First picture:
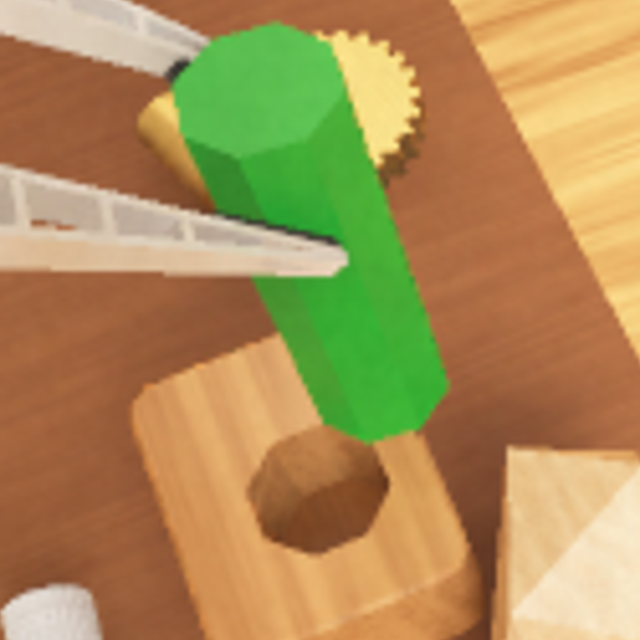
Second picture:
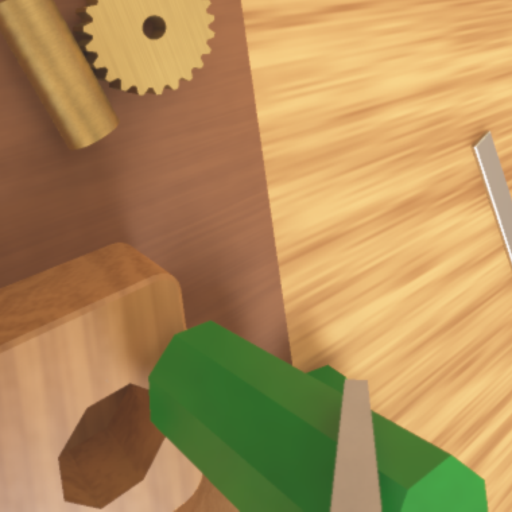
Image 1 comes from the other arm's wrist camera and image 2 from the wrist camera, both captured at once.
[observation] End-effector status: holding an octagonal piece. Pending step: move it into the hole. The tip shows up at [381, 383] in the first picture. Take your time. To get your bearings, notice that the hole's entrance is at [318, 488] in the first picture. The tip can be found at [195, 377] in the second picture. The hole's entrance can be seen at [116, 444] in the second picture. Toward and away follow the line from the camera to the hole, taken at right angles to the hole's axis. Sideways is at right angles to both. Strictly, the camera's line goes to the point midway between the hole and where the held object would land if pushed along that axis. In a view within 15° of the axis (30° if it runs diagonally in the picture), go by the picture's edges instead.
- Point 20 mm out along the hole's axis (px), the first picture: [295, 448]
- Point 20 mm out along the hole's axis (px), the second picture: [146, 490]
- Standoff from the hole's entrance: 9.8 mm
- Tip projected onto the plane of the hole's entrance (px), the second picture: [179, 362]
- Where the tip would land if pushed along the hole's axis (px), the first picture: [389, 404]

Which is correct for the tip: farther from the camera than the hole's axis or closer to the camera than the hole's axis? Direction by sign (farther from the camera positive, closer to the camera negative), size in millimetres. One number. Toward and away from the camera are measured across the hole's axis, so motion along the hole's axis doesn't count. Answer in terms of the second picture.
-2.1

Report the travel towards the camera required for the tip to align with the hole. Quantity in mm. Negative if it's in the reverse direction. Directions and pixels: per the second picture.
-2.1

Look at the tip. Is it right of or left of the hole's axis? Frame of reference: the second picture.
Right

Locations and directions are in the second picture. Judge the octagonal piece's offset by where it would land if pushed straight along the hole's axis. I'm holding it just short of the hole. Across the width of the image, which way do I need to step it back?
To the left.

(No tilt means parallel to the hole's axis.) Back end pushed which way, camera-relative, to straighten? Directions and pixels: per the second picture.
Away from the camera.

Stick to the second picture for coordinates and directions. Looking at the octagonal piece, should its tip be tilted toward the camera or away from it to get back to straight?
toward
